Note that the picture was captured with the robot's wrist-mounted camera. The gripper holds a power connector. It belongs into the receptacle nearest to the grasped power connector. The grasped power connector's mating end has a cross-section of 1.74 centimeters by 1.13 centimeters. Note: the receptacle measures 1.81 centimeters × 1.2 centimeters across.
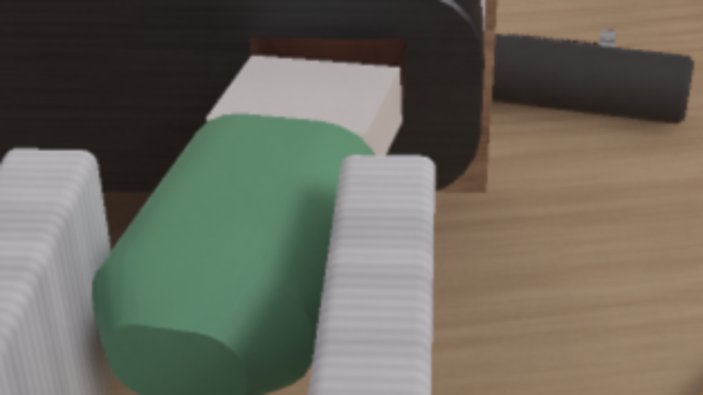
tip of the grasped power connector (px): (328, 105)
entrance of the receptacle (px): (329, 85)
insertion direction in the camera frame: [0.05, -0.62, 0.78]
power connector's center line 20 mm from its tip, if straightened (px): (313, 201)
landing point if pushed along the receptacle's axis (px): (331, 86)
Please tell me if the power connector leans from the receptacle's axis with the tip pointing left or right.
right
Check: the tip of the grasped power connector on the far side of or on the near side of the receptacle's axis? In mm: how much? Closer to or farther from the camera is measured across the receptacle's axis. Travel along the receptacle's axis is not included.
far side, 0.1 mm
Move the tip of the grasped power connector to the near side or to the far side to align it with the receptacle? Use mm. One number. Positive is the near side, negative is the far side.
0.1
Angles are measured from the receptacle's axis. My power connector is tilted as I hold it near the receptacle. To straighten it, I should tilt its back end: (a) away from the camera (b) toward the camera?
b
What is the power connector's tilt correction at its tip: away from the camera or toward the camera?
The tip needs 2.4° away from the camera.
